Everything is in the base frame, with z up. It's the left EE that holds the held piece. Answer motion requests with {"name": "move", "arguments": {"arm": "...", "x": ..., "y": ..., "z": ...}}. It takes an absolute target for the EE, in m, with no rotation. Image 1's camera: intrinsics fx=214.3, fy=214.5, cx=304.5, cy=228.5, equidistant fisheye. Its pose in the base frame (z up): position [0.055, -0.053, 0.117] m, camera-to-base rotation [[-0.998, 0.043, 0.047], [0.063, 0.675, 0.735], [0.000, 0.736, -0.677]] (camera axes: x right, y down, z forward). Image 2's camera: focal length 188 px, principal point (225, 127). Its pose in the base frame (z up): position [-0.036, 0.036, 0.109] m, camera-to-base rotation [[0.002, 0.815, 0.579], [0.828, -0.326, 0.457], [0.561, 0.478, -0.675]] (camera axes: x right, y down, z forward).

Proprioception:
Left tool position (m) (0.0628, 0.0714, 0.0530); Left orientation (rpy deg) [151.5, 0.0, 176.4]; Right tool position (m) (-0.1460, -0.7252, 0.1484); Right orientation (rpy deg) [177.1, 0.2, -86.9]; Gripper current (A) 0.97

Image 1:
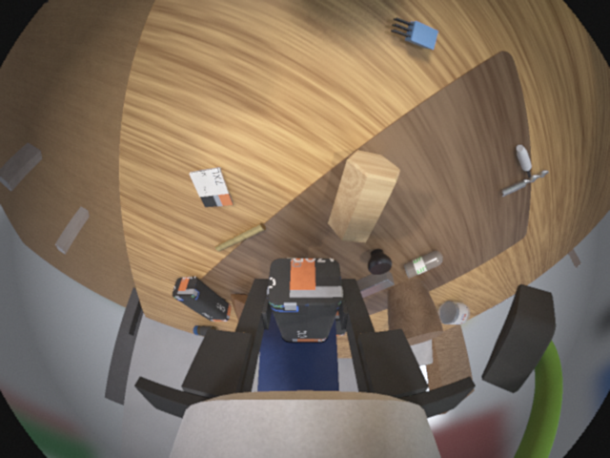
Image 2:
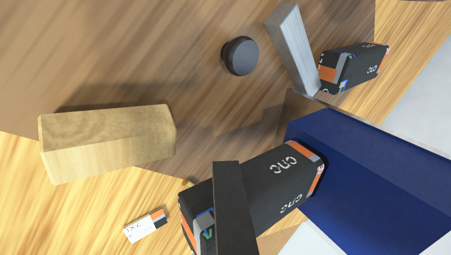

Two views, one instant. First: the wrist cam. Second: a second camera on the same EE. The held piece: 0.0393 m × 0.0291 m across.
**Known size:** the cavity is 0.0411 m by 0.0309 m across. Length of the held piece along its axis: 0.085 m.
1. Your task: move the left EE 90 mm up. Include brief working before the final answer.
Now at (0.0628, 0.0714, 0.0530)
Move by (0.0000, 0.0000, 0.0900)
x: 0.0628 + 0.0000 = 0.0628
y: 0.0714 + 0.0000 = 0.0714
z: 0.0530 + 0.0900 = 0.1430
=> {"name": "move", "arguments": {"arm": "left", "x": 0.0628, "y": 0.0714, "z": 0.1430}}

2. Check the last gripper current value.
0.97 A
